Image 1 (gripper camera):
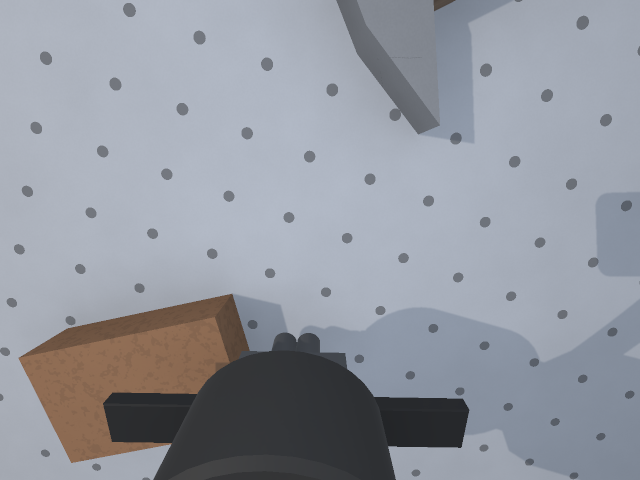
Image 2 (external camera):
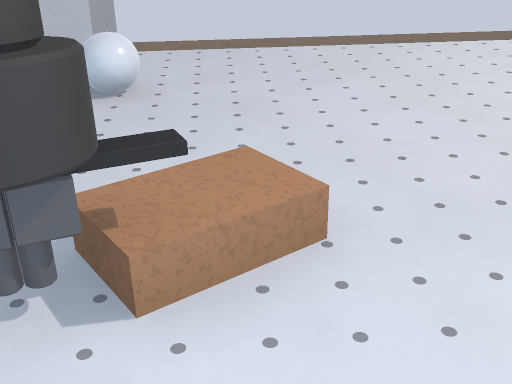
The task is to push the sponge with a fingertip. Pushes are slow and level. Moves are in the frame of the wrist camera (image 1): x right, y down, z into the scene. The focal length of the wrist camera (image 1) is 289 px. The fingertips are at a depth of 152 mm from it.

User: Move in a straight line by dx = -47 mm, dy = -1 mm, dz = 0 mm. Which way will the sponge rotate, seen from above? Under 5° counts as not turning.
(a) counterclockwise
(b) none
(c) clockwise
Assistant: a

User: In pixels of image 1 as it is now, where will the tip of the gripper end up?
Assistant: (208, 343)

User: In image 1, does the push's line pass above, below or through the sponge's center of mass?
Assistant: Above it
